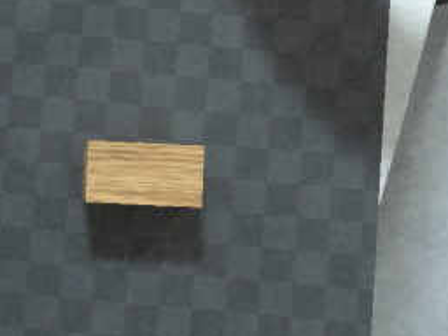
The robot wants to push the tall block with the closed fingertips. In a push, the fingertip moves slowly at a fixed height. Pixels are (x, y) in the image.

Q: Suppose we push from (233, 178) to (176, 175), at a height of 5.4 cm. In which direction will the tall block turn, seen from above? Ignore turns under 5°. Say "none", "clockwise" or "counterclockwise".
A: none
